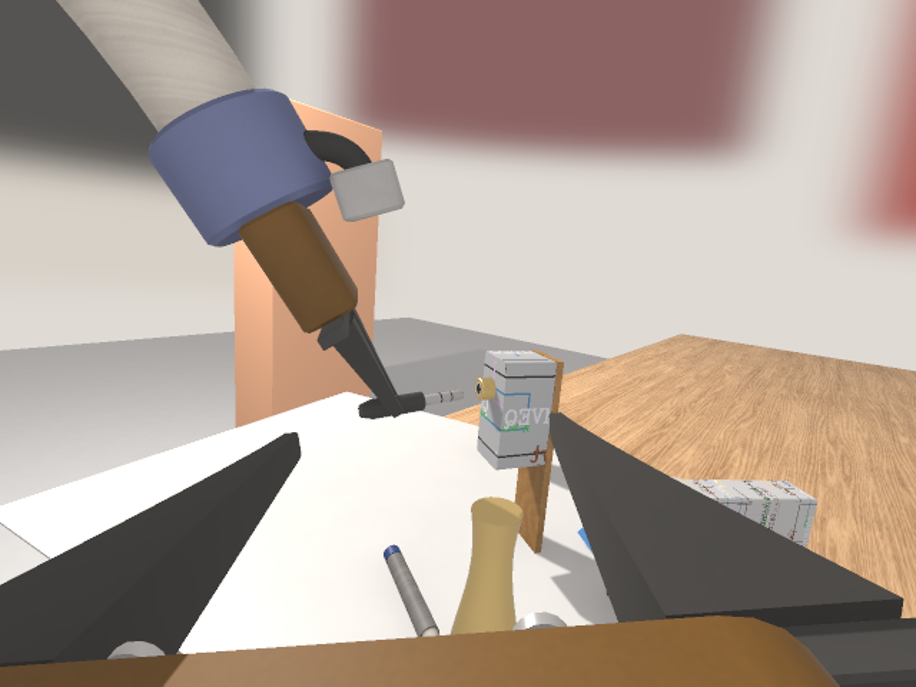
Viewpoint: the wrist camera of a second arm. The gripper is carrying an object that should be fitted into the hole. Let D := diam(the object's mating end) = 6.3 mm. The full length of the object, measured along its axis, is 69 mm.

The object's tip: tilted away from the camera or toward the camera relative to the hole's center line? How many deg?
away, 10 degrees
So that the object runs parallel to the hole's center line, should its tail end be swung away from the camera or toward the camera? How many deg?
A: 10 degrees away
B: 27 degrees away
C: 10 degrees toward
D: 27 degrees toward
A
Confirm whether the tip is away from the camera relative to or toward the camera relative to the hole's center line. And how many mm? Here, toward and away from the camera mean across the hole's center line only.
Hard to tell from this view: somewhere between 1.0 mm toward and 9.0 mm away. A closer look or another angle would help.
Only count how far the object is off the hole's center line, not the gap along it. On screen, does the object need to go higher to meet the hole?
Yes
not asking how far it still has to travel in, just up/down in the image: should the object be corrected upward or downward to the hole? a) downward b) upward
b
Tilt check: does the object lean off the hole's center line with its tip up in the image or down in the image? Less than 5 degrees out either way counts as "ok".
up
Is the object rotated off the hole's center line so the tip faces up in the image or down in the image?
up
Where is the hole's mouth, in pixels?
(478, 388)
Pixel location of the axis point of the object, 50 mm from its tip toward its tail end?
(391, 406)
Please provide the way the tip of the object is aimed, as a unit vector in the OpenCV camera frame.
[0.84, -0.08, 0.53]
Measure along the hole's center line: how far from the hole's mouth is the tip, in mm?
9.3 mm
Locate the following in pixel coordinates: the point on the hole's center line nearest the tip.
(465, 389)
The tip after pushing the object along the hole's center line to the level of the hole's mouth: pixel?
(475, 393)
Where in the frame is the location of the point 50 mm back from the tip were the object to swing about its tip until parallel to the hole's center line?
(386, 397)
